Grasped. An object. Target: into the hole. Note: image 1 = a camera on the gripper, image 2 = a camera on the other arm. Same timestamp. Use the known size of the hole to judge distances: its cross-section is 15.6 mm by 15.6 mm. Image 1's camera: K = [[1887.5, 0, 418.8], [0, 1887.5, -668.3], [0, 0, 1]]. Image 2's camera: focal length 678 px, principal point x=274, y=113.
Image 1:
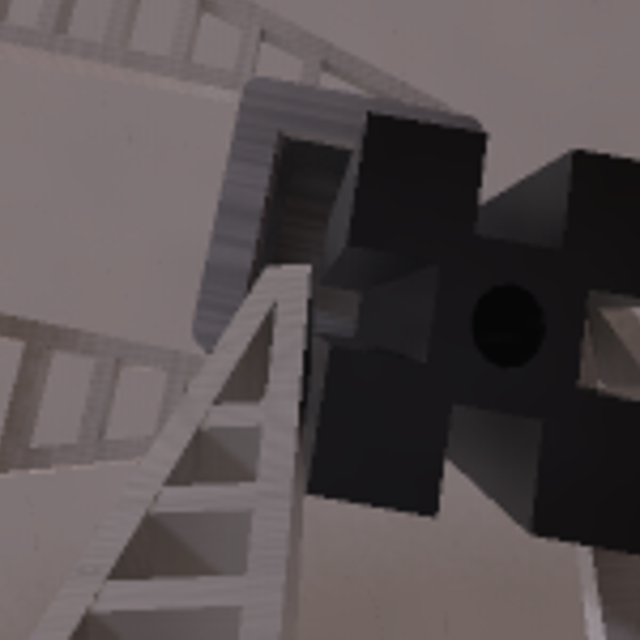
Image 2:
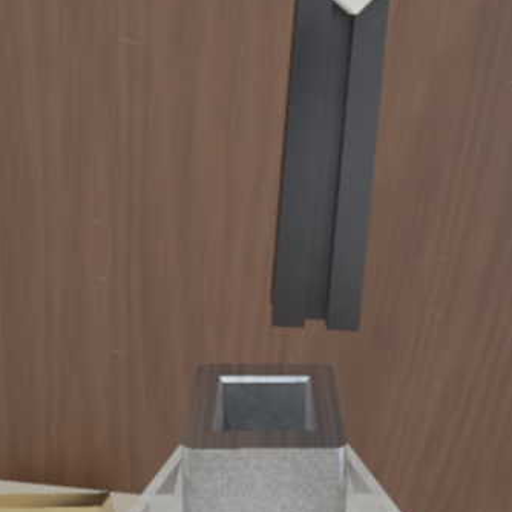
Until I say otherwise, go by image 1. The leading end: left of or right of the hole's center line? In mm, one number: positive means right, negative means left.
+5
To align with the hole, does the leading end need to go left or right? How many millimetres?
left, 5 mm
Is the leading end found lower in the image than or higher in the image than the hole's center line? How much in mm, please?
lower, 10 mm
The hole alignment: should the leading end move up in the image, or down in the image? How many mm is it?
up, 10 mm
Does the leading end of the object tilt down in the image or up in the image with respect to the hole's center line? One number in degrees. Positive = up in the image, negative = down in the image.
+5
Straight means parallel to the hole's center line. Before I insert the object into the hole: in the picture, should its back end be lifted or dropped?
Lifted
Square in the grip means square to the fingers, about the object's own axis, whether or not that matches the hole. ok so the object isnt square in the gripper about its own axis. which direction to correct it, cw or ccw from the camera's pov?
ccw
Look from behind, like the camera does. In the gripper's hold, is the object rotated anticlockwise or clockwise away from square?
It's rotated clockwise by 11 degrees.
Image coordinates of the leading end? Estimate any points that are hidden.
x=391, y=321
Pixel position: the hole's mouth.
x=342, y=228
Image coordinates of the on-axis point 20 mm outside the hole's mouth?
x=337, y=200
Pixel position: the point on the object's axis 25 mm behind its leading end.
x=405, y=321
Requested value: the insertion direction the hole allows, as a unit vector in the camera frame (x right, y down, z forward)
[-0.01, 0.54, 0.84]
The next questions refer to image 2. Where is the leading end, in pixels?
x=311, y=312
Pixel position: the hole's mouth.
x=264, y=401
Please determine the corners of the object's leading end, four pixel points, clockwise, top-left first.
x=269, y=295, x=346, y=301, x=358, y=331, x=272, y=326
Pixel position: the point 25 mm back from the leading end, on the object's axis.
x=323, y=179
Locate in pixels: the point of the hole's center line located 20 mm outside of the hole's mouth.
x=264, y=293
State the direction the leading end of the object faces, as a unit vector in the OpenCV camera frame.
[-0.08, 0.99, 0.08]
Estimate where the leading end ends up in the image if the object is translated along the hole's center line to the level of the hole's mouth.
x=310, y=380
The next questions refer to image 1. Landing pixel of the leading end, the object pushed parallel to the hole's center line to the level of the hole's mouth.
x=391, y=333
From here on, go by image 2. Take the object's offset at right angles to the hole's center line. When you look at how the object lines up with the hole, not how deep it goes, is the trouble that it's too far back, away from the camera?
Yes
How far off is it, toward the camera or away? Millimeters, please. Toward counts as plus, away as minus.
-7 mm
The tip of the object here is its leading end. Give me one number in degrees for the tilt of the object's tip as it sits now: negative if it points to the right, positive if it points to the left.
+4°
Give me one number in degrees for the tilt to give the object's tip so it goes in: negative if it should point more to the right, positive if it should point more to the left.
-4°
